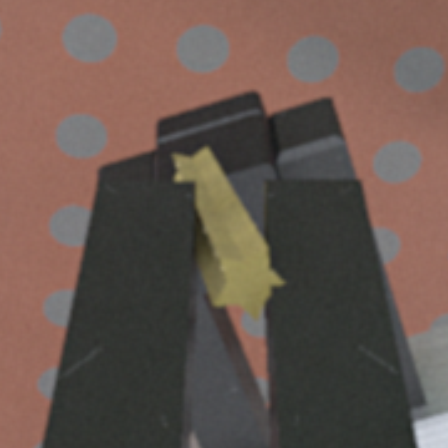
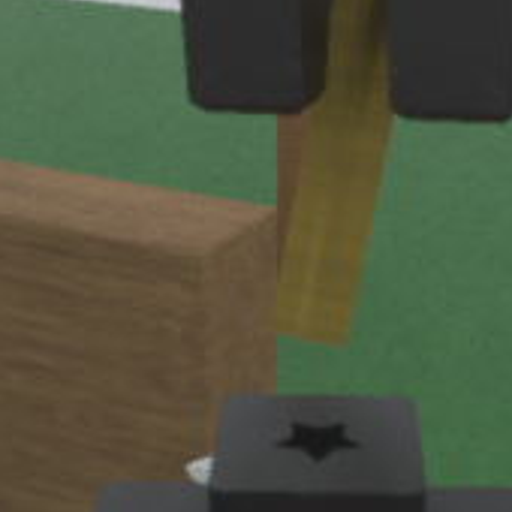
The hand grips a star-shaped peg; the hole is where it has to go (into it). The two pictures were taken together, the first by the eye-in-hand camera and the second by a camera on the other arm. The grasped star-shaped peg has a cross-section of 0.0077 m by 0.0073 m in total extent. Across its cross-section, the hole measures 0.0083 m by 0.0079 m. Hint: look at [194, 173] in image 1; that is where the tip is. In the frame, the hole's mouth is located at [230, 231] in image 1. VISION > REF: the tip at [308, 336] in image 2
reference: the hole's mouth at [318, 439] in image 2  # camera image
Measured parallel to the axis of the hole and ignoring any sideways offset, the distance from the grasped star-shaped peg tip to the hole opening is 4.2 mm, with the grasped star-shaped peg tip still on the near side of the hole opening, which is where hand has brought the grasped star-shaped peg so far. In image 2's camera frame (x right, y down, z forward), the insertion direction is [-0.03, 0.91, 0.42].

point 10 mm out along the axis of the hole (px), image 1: [234, 272]
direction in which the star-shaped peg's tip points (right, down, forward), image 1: [-0.18, -0.14, 0.97]
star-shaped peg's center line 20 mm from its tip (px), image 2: [350, 132]
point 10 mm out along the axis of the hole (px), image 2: [320, 336]
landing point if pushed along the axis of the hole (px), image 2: [307, 375]
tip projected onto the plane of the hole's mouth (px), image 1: [194, 158]
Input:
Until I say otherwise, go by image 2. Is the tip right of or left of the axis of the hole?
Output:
left
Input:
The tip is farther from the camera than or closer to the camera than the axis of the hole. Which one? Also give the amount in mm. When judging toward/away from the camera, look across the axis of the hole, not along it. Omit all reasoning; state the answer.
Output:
13.7 mm farther
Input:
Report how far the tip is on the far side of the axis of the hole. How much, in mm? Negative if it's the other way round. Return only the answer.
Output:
13.7
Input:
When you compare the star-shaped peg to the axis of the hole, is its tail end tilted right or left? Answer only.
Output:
right
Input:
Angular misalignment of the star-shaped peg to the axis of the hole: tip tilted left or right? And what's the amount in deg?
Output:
11° left
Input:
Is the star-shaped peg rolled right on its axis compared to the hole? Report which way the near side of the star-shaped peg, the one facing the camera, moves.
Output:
no
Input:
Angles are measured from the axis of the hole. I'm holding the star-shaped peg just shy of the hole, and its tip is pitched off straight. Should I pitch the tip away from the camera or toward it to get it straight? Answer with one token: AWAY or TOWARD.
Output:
AWAY
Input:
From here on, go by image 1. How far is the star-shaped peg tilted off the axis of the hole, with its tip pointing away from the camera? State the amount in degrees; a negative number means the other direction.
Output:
16
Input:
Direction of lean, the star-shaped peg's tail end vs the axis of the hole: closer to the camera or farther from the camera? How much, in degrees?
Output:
16° closer
